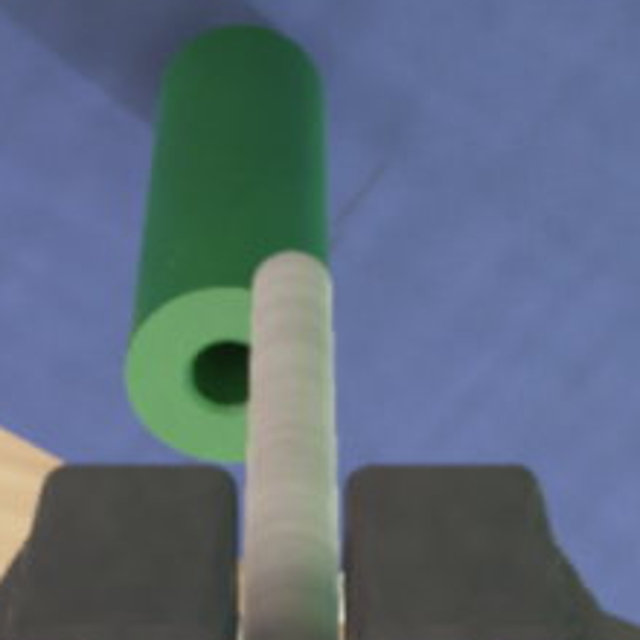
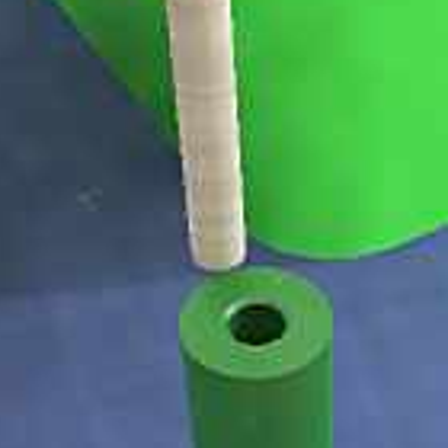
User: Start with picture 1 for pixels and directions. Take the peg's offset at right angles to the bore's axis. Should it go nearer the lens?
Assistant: No

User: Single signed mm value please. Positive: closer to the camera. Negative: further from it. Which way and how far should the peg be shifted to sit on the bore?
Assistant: -6.9

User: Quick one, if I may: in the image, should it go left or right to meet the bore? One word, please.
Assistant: left
